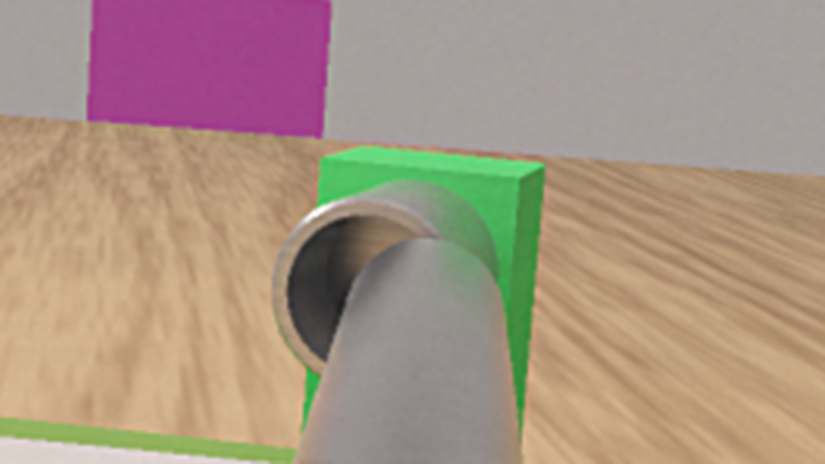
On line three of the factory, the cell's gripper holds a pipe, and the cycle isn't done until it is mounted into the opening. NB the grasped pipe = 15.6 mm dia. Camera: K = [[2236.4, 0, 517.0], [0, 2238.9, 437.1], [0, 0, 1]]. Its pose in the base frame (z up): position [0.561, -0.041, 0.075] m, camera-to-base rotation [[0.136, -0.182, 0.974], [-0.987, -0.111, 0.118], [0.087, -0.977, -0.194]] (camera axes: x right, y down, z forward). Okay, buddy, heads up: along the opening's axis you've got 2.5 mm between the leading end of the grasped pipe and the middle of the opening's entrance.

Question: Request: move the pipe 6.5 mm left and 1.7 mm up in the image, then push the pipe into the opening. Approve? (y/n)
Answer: No. Tilt the pipe's back end 9° left, pivoting on its tip. Then make that move, and slide it straight in.
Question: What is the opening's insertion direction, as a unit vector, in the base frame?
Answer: [1.00, 0.00, 0.00]
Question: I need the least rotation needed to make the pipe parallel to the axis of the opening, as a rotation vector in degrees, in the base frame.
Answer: [0, 0, -9]
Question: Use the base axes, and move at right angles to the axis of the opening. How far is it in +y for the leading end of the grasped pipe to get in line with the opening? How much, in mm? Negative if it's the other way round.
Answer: +6.6
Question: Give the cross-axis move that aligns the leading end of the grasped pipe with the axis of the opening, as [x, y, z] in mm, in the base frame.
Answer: [0.0, 6.6, 1.1]
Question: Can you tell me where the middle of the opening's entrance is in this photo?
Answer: [365, 295]
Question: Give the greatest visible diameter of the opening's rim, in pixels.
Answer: 163 px
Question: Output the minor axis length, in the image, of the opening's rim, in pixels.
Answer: 157 px
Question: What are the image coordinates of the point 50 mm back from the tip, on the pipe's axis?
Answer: [415, 415]
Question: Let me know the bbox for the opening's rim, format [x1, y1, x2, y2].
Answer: [286, 214, 445, 375]
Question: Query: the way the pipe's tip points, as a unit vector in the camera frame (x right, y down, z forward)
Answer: [-0.03, -0.20, 0.98]
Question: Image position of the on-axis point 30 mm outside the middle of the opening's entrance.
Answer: [296, 336]
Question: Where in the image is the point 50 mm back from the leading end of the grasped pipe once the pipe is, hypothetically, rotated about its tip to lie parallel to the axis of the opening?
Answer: [311, 400]
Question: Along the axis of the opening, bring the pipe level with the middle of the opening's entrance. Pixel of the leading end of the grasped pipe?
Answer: [429, 313]
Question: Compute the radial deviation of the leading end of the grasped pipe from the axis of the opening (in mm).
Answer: 6.7 mm
